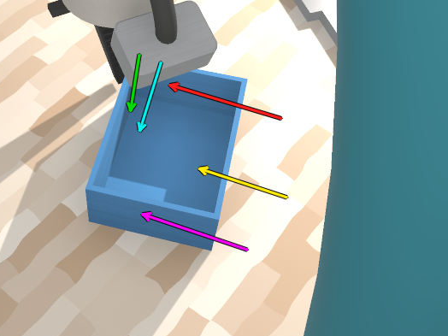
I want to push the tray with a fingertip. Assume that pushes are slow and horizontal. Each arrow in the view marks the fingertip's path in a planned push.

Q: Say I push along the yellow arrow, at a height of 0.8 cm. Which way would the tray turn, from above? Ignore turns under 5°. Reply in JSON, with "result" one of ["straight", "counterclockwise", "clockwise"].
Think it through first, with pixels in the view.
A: The push goes from (286, 197) to (199, 168).
In the view, it goes mostly left.
The center of mass is at (169, 153). Projected to the push's height, it's at (168, 160).
The push's line passes through the center of mass.
Pushing left, through the center of mass, slides it with almost no turn.
Answer: {"result": "straight"}
